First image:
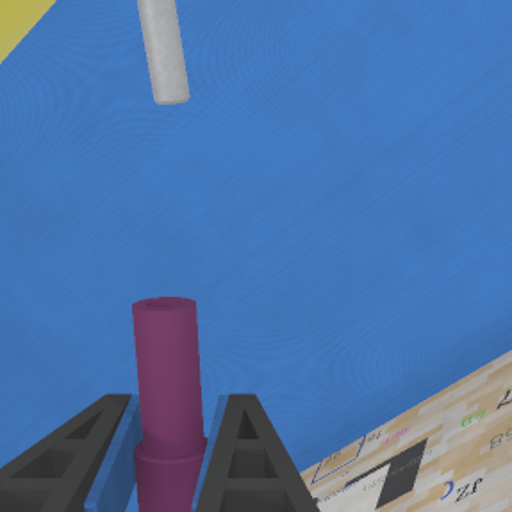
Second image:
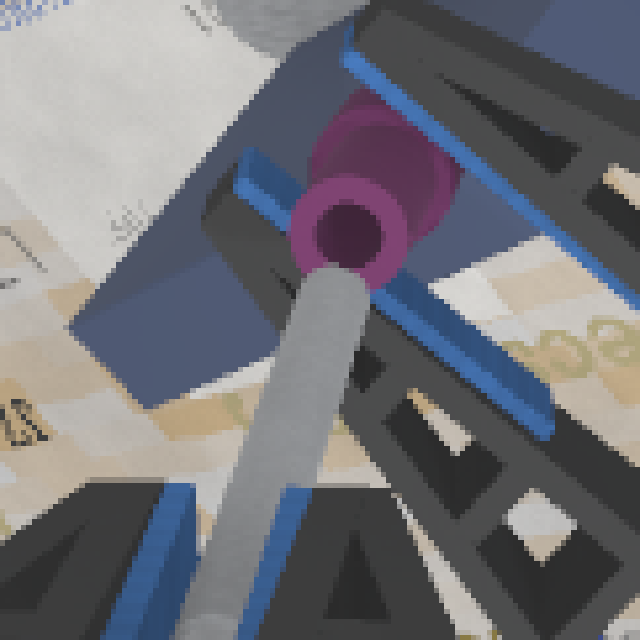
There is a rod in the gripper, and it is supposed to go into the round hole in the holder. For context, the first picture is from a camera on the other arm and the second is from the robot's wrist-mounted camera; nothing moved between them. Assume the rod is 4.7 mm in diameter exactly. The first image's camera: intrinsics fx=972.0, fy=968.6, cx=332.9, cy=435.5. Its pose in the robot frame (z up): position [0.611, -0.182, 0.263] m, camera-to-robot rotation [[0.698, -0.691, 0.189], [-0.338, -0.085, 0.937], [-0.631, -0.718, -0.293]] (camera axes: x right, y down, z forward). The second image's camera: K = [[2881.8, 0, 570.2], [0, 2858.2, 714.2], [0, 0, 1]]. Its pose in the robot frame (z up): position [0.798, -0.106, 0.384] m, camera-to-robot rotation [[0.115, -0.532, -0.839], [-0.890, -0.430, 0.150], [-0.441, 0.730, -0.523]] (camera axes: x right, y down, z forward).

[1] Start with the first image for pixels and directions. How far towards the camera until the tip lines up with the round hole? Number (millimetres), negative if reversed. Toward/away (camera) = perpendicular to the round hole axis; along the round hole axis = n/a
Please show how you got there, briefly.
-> The first image: tip at (172, 102), round hole at (164, 303)
The second image: tip at (335, 296), round hole at (348, 235)
Let g be the gap along the axis, d the offset away from the first image's camera, and s the offset to the right in the first image
s ≈ 2.9 mm
In the first image it looks 26.3 mm out along the axis: 0.97 g + 0.22 d = 26.3
In the second image it looks 1.2 mm across the axis (right is positive): -1.0 d + 0.03 s = 1.2
Solving: g = 27.4 mm, d = -1.1 mm
=> -1.1
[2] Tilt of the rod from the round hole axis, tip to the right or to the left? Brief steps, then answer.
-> Tip at (172, 102)
10 mm back along its center line: (159, 20)
If it were straight, that would be at (167, 20)
The difference has a component of 8.4 px to the left
At about 7.94 px/mm, that's 8.4 / 7.94 = 1.1 mm
Its rear end leans asin(1.1 / 10) = 6° that way, so its tip points to the right
=> right
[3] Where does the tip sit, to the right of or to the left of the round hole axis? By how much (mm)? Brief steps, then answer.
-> Tip at (172, 102), round hole at (164, 303)
Gap along the axis ≈ 27.2 mm
Pushed straight in, it lands at (185, 304)
Its miss has a component of 21.0 px to the right
Scale that way ≈ 7.13 px/mm
Offset = 21.0 / 7.13 = 2.9 mm
=> 2.9 mm right
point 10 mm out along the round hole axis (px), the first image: (159, 233)
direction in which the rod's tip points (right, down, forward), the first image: [0.10, 0.90, 0.43]
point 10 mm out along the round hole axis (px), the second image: (331, 265)
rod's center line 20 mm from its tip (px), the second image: (295, 415)
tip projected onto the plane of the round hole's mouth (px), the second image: (381, 211)
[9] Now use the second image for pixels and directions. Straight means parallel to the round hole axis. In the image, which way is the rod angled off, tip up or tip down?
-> Tip up
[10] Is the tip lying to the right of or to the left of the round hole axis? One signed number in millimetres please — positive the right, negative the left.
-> +2.5
